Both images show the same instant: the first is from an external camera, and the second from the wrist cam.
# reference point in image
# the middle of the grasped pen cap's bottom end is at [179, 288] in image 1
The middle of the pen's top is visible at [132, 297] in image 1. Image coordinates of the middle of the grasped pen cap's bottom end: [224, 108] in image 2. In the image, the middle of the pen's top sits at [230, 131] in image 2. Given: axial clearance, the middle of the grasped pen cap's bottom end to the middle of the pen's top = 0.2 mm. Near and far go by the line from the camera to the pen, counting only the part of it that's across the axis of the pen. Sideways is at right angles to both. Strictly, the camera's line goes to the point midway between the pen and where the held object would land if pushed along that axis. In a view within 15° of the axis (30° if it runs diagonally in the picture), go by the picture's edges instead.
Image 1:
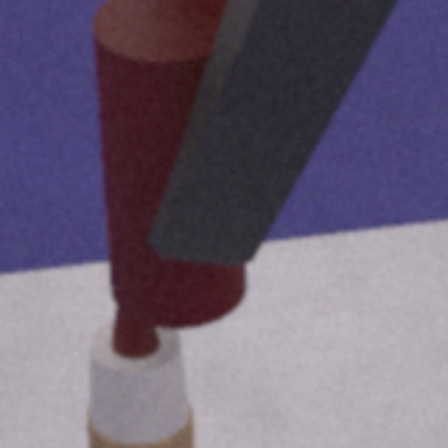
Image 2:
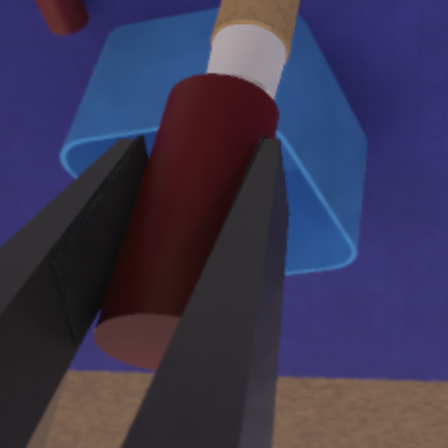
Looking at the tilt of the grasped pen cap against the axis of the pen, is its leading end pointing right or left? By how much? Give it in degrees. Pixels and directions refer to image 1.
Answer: 0°

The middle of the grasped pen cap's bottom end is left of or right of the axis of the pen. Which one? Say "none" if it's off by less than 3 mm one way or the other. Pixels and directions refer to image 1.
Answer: right

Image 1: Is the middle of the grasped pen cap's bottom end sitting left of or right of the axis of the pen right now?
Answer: right

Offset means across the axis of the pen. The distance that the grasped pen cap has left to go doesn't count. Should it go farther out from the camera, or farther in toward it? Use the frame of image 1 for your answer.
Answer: Farther in toward the camera, 1 mm.
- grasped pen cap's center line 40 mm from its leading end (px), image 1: [167, 45]
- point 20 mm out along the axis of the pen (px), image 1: [125, 179]
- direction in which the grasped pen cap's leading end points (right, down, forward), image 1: [-0.01, 0.74, 0.67]
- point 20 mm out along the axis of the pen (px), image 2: [207, 225]
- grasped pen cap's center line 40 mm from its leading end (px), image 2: [170, 320]
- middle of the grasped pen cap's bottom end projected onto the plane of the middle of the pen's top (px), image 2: [224, 108]
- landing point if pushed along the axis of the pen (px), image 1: [179, 289]

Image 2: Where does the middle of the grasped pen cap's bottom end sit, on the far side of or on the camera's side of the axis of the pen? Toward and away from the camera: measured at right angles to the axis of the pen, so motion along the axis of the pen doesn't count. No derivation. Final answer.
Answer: camera's side
